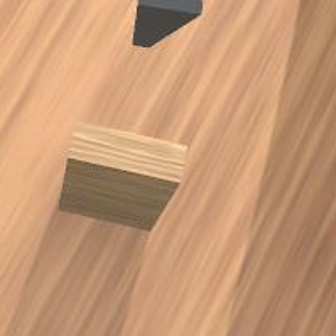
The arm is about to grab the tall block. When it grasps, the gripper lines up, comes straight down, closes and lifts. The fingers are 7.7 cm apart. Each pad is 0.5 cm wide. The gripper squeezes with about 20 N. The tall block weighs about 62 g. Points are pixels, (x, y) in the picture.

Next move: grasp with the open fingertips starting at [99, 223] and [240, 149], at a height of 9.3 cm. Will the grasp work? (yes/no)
no
